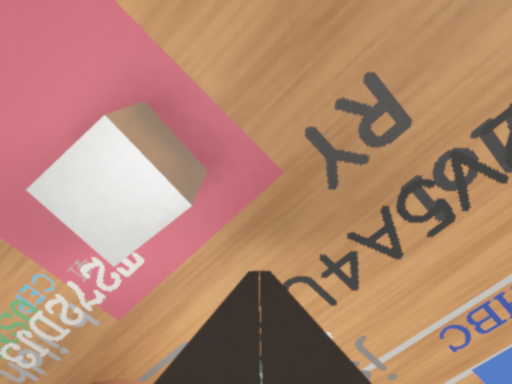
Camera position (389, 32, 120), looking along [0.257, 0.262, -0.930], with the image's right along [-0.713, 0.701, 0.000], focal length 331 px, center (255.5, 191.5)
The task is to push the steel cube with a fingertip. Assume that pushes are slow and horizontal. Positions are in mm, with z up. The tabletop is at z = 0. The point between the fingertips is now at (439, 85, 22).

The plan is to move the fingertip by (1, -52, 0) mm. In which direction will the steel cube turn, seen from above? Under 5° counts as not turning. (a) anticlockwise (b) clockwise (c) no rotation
a

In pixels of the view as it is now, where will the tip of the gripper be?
(143, 187)

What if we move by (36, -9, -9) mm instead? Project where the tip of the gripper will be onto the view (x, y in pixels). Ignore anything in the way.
(178, 308)

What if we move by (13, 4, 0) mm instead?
(242, 310)
